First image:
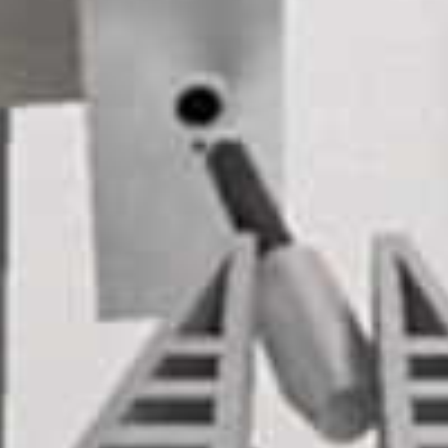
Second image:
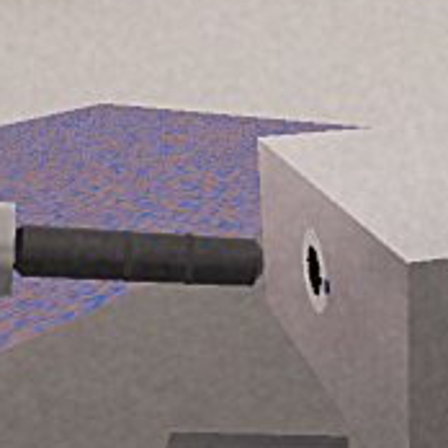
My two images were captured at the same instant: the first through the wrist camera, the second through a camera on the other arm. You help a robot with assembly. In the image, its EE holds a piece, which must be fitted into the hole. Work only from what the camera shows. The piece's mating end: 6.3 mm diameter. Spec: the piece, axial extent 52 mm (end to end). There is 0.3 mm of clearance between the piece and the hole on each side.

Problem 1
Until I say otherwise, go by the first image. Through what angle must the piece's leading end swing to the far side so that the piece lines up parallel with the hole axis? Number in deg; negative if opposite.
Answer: 1

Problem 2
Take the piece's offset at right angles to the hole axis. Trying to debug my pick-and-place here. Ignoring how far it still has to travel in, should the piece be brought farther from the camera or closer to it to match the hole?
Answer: Closer

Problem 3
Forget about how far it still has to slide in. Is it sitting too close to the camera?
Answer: No

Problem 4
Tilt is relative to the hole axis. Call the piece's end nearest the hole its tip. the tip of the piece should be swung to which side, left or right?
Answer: right

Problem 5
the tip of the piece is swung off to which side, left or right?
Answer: left
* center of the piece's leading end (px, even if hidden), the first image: (225, 154)
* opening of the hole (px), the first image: (198, 106)
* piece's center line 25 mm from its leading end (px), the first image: (275, 260)
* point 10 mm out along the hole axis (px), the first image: (202, 144)
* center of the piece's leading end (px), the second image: (259, 262)
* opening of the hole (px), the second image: (314, 270)
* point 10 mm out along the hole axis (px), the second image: (241, 280)
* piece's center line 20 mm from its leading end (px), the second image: (100, 254)
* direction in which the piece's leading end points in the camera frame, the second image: [0.93, 0.05, 0.36]
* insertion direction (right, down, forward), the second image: [0.94, -0.13, 0.30]
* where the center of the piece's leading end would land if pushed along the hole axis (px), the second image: (319, 255)
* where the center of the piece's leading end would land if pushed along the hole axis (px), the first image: (221, 124)

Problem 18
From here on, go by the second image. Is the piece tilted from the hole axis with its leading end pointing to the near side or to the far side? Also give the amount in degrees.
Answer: 3° to the far side

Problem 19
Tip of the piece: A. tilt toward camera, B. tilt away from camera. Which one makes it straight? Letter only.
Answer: A
